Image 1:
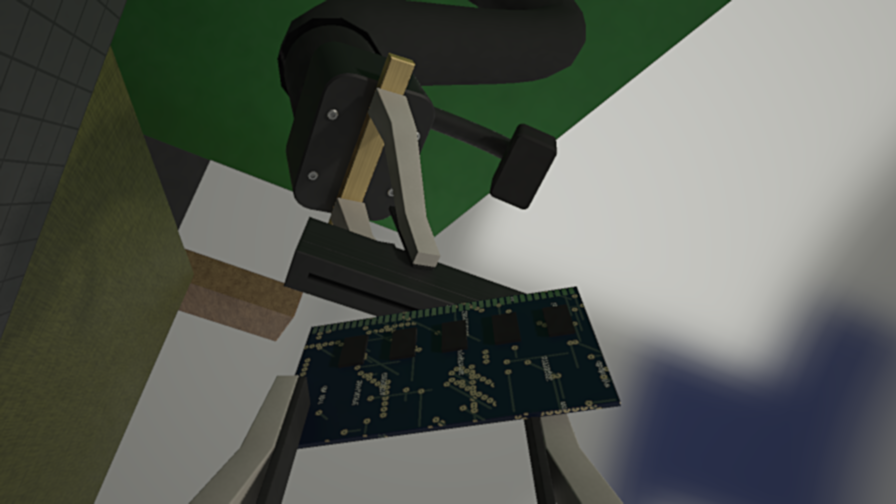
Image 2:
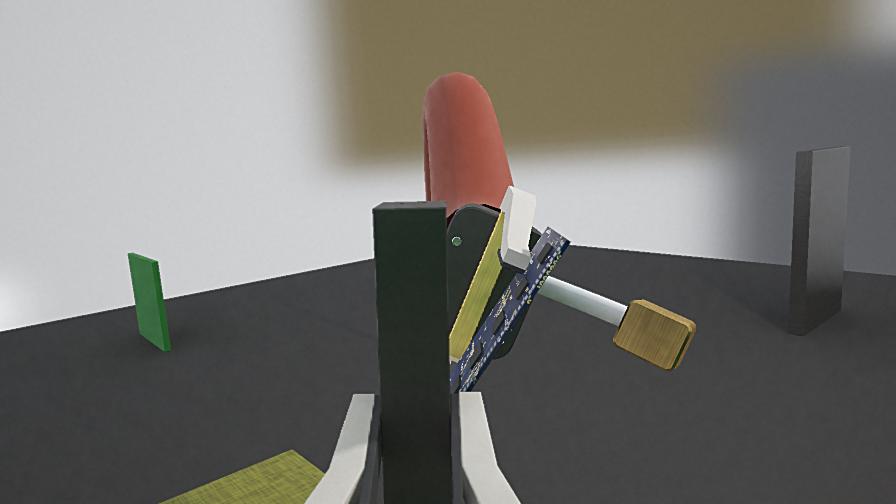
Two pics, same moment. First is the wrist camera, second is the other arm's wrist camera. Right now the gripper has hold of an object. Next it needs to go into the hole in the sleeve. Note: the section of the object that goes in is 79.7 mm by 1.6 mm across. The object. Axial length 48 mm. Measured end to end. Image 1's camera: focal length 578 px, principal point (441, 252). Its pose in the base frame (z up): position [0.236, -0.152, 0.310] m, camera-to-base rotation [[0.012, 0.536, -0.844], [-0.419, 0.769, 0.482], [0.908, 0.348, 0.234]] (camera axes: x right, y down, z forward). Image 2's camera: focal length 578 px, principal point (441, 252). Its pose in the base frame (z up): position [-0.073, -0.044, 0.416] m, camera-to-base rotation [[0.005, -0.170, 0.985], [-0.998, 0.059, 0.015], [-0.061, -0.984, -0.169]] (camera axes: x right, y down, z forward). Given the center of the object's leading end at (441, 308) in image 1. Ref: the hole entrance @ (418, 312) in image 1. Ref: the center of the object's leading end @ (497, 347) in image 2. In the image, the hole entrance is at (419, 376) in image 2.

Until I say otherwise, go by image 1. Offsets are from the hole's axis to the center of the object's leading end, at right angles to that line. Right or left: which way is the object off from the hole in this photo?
It's off to the right.
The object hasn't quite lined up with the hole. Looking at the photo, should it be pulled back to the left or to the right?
It should be pulled back to the left.
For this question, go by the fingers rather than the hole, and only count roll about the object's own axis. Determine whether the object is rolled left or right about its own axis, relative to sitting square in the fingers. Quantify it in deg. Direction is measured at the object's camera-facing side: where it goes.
left, 10 deg
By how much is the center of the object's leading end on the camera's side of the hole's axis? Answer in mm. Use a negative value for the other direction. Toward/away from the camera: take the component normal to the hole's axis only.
+22.0
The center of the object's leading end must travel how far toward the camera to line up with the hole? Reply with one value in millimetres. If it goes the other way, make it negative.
-22.0
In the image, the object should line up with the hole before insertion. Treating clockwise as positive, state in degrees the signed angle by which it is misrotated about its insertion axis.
-33°
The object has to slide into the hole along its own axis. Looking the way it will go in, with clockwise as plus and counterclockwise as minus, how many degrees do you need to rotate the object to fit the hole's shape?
+33°
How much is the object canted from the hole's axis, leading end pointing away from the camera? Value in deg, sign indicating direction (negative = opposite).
+3
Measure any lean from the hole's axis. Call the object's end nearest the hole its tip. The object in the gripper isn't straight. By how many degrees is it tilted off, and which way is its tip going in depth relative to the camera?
3°, tip away from the camera
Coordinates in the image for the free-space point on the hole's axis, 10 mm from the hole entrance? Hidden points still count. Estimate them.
(417, 330)
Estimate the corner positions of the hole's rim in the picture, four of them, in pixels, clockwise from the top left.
(311, 273), (519, 342), (516, 347), (309, 279)
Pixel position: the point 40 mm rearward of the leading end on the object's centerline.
(440, 404)
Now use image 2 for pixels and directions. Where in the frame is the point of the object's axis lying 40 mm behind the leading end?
(493, 316)
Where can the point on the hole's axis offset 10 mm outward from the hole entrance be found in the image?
(421, 364)
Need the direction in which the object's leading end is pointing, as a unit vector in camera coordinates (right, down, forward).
[-0.06, 0.13, -0.99]
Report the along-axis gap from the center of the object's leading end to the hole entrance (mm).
26.3 mm
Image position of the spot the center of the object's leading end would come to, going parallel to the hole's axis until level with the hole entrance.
(506, 377)
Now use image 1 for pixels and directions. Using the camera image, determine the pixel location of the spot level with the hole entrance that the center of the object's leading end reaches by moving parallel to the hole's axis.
(442, 260)
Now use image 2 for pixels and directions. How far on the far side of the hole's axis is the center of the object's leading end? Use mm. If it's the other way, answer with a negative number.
+2.2
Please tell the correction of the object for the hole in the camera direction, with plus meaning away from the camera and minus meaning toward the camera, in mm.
-2.2 mm
